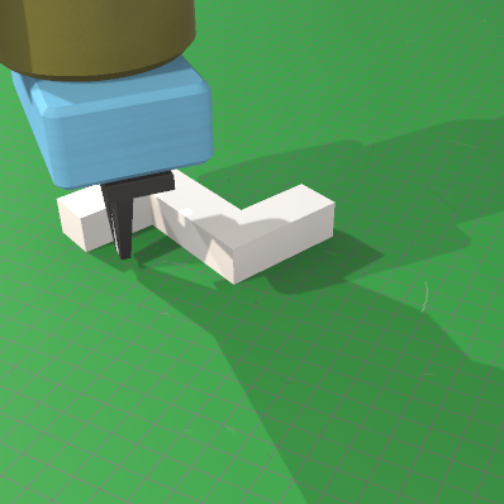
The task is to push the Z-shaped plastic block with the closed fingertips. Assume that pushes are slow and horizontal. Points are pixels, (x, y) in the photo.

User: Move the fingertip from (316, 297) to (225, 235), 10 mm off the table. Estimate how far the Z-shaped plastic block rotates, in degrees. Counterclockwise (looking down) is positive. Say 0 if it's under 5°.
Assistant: 0
